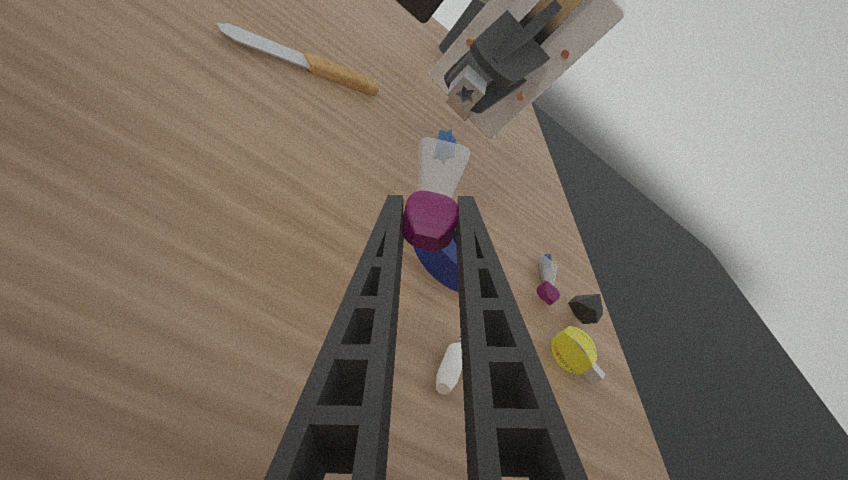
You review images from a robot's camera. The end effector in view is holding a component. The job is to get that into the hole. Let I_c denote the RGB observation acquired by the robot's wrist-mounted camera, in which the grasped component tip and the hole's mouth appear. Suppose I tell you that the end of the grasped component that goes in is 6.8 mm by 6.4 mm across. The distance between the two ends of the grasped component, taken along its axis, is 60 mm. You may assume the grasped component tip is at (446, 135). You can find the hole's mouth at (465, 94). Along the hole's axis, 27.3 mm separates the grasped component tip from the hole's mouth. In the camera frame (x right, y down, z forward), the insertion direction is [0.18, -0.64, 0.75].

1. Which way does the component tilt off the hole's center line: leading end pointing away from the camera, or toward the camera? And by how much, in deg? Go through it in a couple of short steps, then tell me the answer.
If it were straight, the component would be seen about 28° from end-on
It's seen about 25° from end-on
Its tail end leans 28 - 25 = 3° toward the camera, so its leading end points away from the camera
=> 3 degrees away

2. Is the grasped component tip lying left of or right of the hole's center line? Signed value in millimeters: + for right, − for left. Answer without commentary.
-2.1

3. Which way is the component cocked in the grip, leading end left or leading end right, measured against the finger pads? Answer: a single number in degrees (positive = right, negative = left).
+6

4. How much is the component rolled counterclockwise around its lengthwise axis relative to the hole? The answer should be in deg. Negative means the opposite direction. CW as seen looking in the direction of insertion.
+28

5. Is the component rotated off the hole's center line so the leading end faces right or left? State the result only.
Left

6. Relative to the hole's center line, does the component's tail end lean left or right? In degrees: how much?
3 degrees right

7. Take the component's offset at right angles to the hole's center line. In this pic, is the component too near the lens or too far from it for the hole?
Too far

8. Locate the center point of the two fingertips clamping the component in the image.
(430, 214)

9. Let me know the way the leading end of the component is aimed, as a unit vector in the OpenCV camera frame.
[0.13, -0.61, 0.78]

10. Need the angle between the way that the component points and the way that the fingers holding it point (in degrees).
7

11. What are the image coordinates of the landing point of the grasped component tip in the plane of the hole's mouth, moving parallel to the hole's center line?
(457, 103)

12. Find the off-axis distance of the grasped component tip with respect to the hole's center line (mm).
4.7
